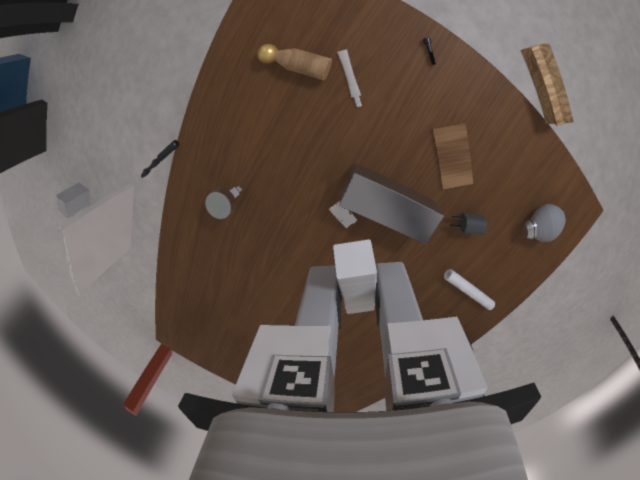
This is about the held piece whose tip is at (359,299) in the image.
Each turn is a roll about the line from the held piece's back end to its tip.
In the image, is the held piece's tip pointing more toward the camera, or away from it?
Away
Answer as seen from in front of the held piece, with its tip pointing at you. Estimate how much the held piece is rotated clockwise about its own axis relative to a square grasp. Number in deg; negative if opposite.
+5
